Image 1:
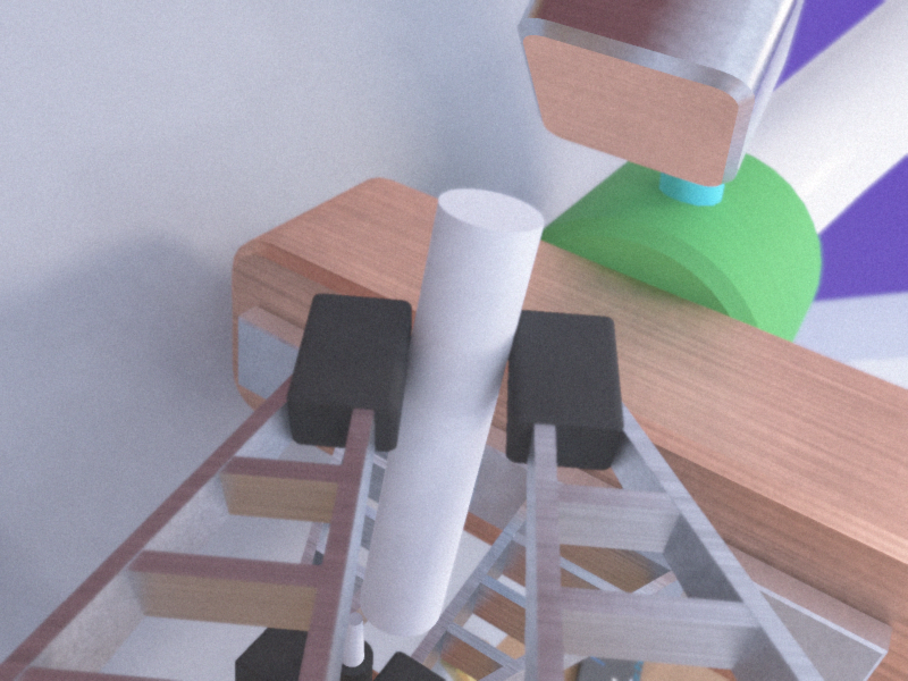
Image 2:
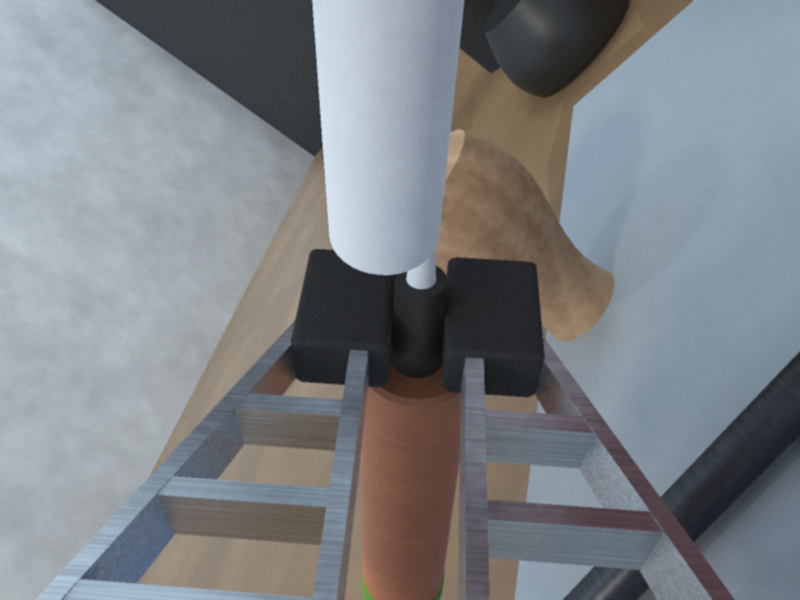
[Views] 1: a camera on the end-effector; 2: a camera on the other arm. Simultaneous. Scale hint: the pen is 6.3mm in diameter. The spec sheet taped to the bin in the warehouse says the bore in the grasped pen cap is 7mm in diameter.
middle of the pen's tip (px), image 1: [355, 619]
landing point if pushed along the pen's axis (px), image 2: [384, 241]
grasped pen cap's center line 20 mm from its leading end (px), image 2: [387, 53]
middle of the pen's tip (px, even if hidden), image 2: [425, 216]

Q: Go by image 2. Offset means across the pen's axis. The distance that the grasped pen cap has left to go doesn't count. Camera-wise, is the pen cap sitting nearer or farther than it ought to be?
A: nearer

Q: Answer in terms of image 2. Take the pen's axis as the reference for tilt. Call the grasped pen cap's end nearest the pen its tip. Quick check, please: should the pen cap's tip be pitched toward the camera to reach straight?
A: Yes

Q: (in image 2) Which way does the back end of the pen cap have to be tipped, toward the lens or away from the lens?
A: Away from the lens
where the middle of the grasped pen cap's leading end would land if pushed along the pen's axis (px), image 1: [399, 609]
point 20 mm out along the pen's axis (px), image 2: [437, 21]
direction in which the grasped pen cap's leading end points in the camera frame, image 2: [-0.02, 0.60, 0.80]
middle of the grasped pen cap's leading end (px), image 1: [400, 605]
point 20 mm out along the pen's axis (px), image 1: [363, 516]
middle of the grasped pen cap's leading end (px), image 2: [384, 233]
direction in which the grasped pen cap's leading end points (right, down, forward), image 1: [-0.19, 0.86, 0.48]

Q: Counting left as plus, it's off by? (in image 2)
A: 4 mm

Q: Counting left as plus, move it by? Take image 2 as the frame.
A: -4 mm
